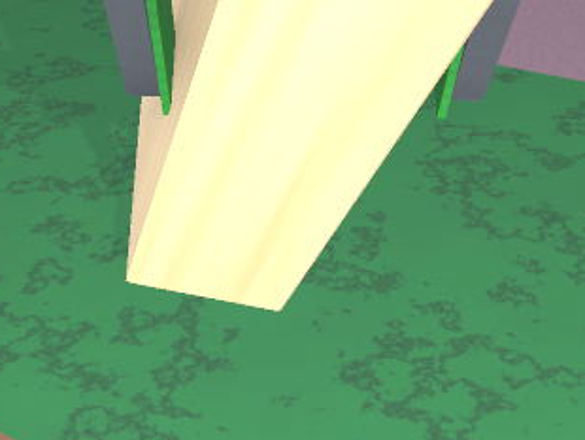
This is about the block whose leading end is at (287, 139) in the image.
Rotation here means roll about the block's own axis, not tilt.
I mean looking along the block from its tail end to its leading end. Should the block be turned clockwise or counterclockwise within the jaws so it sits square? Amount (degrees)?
Clockwise, 19°
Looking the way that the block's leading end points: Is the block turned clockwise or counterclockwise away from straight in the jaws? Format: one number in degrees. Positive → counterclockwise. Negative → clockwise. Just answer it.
+19
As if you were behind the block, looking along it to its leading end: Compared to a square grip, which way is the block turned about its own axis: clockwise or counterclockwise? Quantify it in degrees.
Counterclockwise, 19°
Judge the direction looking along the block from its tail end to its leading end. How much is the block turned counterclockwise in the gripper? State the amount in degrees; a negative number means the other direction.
+19
